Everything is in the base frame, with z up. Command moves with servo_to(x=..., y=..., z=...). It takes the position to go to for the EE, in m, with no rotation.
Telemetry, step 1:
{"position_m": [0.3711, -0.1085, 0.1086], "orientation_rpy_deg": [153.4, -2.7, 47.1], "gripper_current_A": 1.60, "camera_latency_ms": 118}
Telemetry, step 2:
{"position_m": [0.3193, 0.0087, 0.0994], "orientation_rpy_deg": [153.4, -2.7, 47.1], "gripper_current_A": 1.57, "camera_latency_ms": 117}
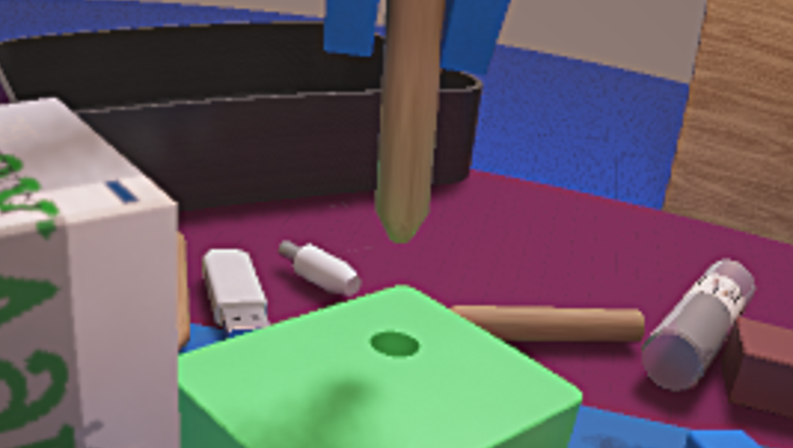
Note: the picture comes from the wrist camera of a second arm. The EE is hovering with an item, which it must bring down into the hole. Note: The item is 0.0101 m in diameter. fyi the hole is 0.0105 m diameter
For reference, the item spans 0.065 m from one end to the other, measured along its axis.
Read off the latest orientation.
[153.4, -2.7, 47.1]
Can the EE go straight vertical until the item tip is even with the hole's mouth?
servo_to(x=0.3193, y=0.0087, z=0.0743)
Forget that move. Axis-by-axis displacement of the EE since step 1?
[-0.0518, 0.1172, -0.0092]
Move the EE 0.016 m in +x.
servo_to(x=0.3353, y=0.0087, z=0.0994)
